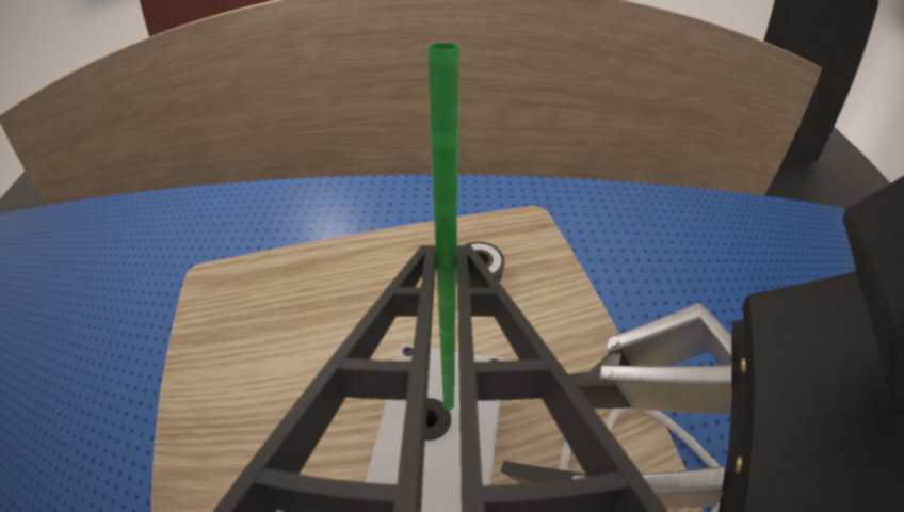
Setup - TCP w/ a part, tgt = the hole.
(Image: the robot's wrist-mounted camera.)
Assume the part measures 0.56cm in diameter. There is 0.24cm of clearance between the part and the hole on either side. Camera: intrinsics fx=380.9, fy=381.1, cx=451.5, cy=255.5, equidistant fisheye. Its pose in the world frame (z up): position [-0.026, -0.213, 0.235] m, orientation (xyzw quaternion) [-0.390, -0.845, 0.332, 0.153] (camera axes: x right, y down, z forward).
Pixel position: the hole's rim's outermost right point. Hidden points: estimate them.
(438, 417)

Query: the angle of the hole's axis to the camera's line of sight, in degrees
19

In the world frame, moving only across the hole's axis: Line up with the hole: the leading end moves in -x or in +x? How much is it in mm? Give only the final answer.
8.9 mm +x

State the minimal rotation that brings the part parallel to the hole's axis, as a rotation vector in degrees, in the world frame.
[0, 0, 0]

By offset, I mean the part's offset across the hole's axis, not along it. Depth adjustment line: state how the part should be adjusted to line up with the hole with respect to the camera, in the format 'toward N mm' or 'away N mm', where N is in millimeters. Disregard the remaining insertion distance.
toward 1.3 mm

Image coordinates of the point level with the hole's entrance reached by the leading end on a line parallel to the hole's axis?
(449, 414)

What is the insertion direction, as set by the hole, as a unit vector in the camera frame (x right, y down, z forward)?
[0.00, 0.68, 0.73]

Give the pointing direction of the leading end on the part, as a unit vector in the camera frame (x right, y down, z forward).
[0.00, 0.68, 0.73]

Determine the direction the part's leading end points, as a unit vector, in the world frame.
[0.00, 0.00, -1.00]

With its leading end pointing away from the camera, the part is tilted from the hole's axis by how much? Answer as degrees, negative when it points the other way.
0

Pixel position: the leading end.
(448, 405)

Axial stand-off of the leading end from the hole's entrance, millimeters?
13.9 mm

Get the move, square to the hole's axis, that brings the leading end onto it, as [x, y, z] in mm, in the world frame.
[8.9, -6.8, 0.0]

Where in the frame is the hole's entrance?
(428, 418)

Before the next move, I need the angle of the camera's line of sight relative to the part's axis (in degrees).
20
